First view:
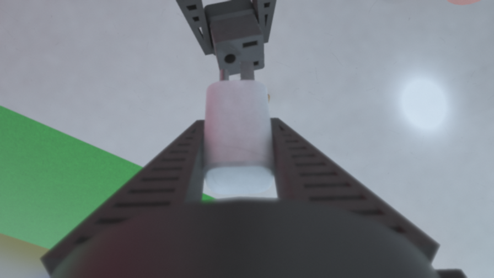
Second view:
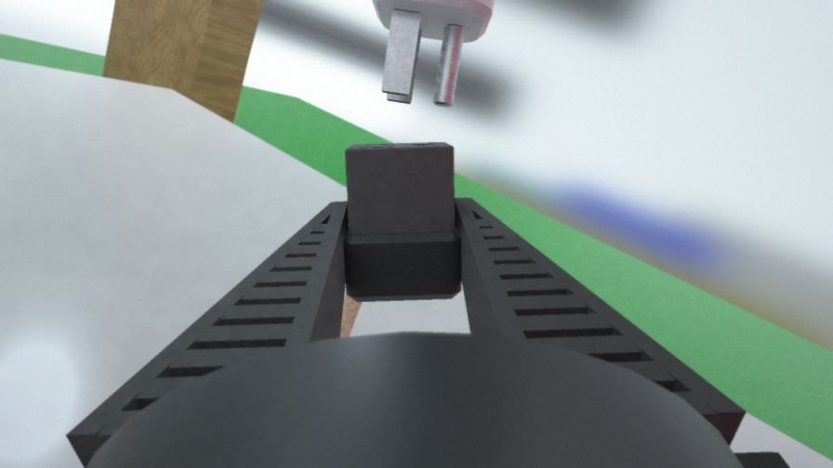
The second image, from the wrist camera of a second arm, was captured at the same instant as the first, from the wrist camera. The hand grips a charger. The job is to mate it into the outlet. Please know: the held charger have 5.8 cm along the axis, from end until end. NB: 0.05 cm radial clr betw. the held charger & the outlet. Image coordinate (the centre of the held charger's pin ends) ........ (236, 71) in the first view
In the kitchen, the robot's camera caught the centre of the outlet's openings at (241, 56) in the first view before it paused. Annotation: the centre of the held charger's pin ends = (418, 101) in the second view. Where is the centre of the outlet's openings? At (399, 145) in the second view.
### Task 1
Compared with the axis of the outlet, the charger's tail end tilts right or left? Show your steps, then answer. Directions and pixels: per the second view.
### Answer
Tip at (418, 101)
20 mm back along its center line: (431, 15)
If it were straight, that would be at (416, 12)
The difference has a component of 15.5 px right
At about 4.33 px/mm, that's 15.5 / 4.33 = 3.6 mm
Its tail end leans asin(3.6 / 20) = 10° that way, so its tip points left
=> right
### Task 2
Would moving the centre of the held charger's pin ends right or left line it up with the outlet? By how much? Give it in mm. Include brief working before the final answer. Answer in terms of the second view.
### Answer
Tip at (418, 101), outlet at (399, 145)
Gap along the axis ≈ 10.0 mm
Pushed straight in, it lands at (419, 144)
Its miss has a component of 19.7 px right
Scale that way ≈ 4.12 px/mm
Offset = 19.7 / 4.12 = 4.8 mm
=> 4.8 mm left
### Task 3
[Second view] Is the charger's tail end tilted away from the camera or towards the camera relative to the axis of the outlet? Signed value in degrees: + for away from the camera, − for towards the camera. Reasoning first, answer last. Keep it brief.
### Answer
If it were straight, the charger would be seen about 92° from end-on
It's seen about 98° from end-on
Its tail end leans 98 - 92 = 6° away from the camera, so its tip points towards the camera
=> 6
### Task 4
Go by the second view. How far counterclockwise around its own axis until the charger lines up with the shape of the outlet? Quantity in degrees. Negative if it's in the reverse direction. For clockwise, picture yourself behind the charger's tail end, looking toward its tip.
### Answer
4
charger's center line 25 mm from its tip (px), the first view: (237, 112)
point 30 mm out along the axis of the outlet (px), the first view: (254, 97)
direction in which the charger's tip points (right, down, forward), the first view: [-0.03, -0.85, 0.53]
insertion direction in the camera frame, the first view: [-0.20, -0.77, 0.60]
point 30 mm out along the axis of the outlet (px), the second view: (395, 12)
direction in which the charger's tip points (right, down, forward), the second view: [-0.15, 0.98, 0.12]
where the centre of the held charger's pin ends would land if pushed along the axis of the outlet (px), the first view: (232, 58)
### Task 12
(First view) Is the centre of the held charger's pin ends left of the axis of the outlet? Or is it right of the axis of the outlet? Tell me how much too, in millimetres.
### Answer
4.7 mm left
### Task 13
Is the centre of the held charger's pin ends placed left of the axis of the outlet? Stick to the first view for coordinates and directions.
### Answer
yes
